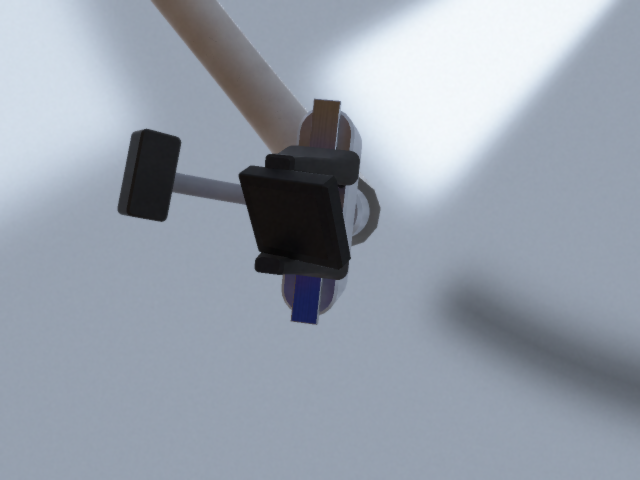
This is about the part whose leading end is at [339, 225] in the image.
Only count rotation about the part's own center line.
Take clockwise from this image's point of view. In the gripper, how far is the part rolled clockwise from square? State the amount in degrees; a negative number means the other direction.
-31
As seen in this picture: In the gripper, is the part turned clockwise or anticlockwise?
anticlockwise
